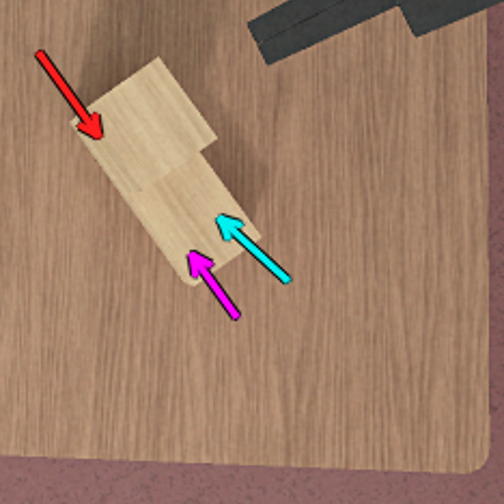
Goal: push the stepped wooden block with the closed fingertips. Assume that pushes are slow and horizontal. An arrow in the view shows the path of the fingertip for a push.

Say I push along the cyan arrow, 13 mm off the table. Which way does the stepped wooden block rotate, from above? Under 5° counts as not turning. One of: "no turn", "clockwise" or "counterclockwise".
no turn
